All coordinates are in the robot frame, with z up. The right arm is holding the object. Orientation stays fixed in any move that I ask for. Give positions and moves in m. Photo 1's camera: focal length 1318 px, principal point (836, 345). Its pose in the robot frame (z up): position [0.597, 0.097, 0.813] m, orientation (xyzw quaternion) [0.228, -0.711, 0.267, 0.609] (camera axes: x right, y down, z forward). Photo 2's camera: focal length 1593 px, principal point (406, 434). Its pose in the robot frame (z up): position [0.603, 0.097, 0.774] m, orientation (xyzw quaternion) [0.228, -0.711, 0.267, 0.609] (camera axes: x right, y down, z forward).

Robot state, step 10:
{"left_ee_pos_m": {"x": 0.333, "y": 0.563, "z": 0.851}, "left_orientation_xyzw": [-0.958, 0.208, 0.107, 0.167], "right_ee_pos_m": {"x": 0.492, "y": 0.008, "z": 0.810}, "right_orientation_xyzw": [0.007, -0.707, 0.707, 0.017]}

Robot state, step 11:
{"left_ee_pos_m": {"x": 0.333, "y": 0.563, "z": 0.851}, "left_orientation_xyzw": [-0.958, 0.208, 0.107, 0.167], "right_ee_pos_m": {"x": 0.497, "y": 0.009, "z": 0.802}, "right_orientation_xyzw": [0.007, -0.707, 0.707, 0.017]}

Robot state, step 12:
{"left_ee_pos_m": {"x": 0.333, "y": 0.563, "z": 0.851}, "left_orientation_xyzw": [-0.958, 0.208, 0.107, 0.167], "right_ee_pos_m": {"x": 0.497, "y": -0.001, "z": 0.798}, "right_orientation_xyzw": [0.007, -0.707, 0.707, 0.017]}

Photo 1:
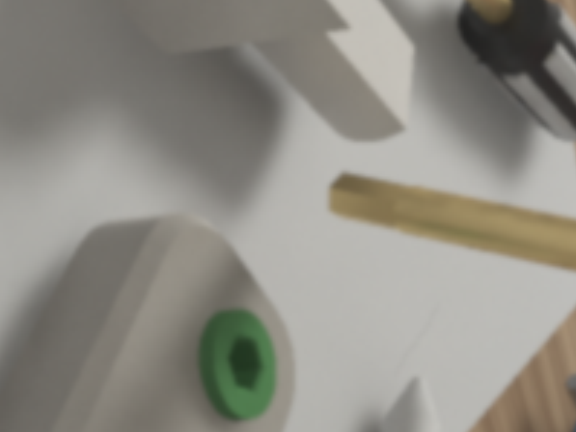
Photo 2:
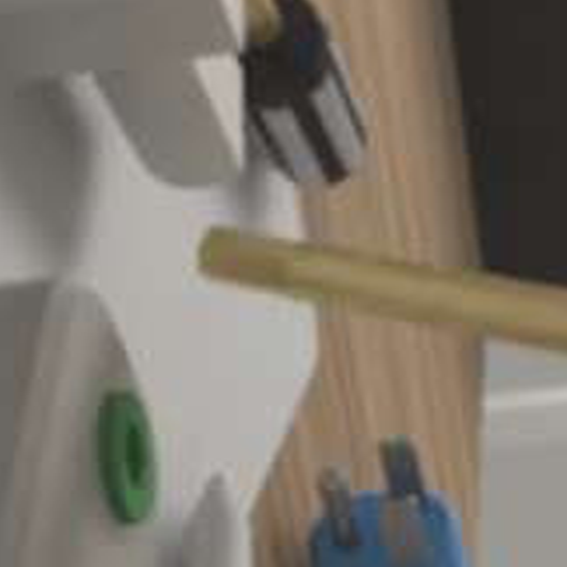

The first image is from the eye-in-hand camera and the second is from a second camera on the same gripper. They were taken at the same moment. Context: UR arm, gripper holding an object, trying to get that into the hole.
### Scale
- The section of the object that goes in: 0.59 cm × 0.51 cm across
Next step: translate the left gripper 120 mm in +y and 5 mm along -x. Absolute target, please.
{"x": 0.328, "y": 0.683, "z": 0.851}
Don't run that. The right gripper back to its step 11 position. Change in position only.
{"x": 0.000, "y": 0.010, "z": 0.004}
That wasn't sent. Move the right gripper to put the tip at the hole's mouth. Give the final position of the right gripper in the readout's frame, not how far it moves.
{"x": 0.496, "y": 0.024, "z": 0.793}
